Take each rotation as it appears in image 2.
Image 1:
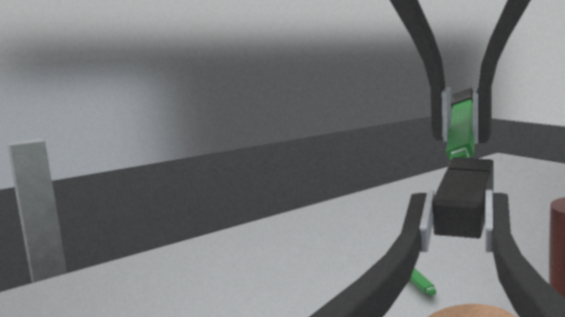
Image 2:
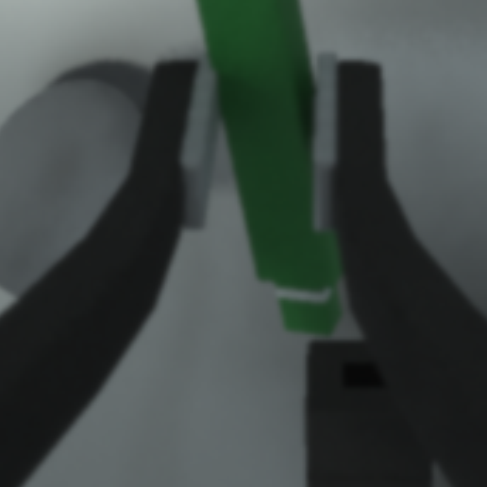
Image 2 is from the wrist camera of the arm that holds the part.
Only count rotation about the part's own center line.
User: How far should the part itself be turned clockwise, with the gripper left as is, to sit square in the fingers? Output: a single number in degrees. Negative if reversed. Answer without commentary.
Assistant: -20.3
